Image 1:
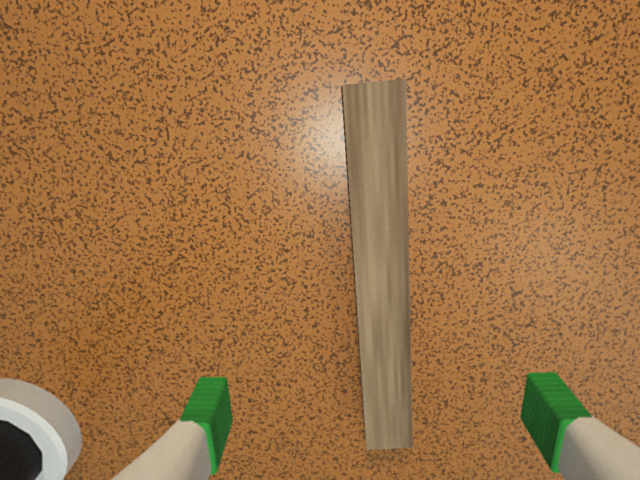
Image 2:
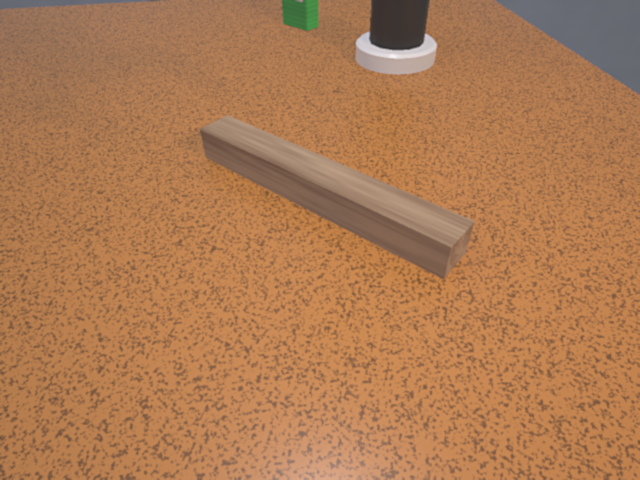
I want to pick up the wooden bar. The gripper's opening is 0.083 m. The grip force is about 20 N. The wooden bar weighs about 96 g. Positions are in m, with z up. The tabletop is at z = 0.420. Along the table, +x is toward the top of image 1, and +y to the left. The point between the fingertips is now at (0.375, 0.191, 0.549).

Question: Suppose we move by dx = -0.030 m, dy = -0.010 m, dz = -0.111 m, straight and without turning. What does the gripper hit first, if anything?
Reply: Nothing
